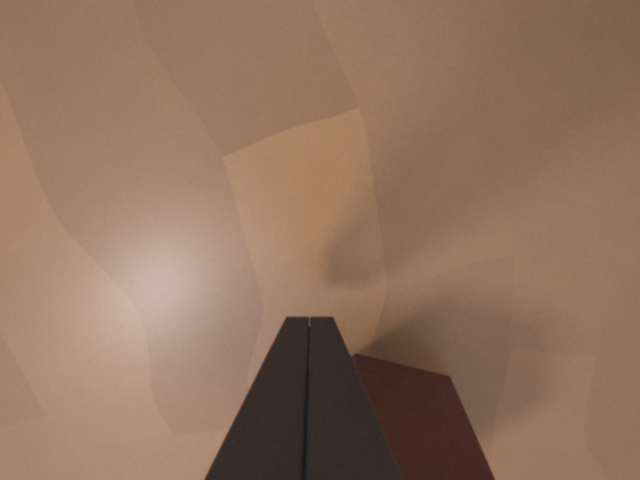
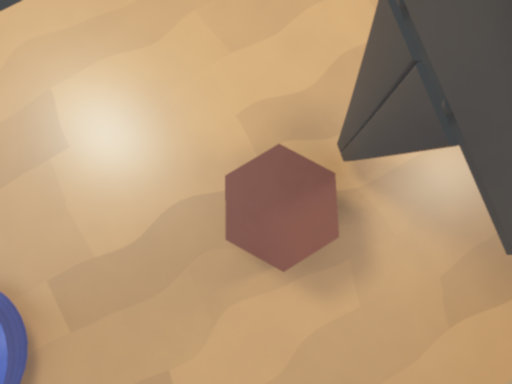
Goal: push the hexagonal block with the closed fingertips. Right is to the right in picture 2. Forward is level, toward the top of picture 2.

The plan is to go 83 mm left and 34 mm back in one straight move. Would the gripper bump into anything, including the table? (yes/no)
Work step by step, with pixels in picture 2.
Path of the gripper's tip: [348, 150] to [214, 205]
Height above the table: 16 mm to 16 mm
After 16 mm, a finger hits the hexagonal block at [330, 170].
Answer: yes
